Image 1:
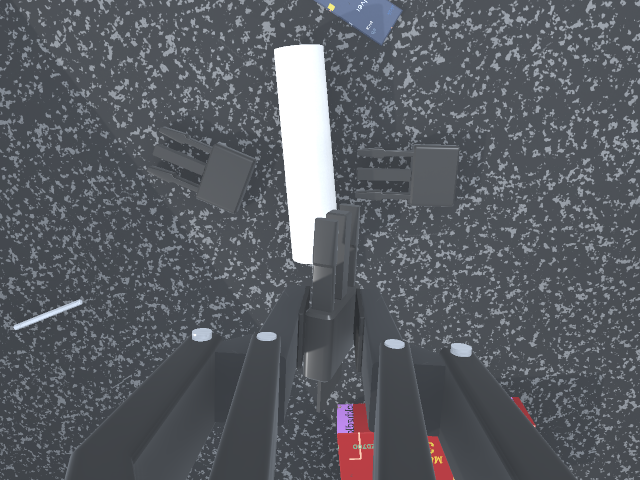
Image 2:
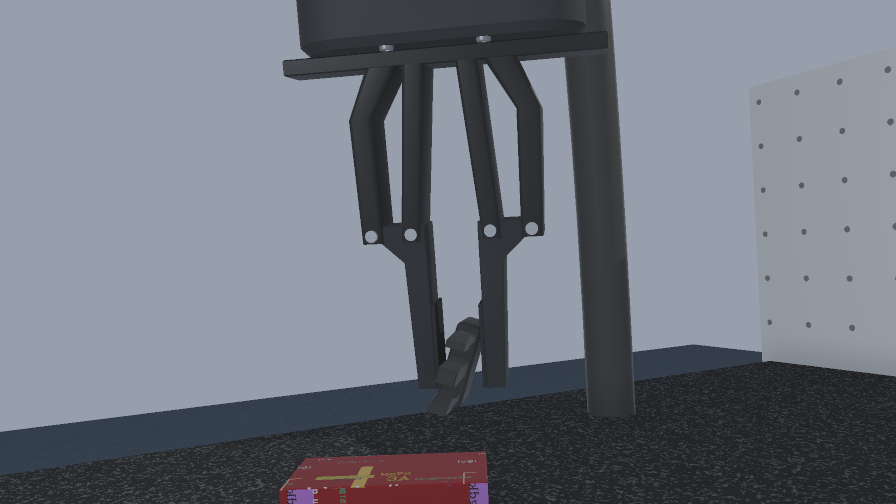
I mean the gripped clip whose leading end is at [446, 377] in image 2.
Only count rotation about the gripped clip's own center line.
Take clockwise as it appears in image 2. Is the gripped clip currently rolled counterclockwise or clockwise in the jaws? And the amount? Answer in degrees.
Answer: clockwise, 18°
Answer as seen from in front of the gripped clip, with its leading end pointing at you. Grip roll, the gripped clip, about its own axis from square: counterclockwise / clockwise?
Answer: clockwise
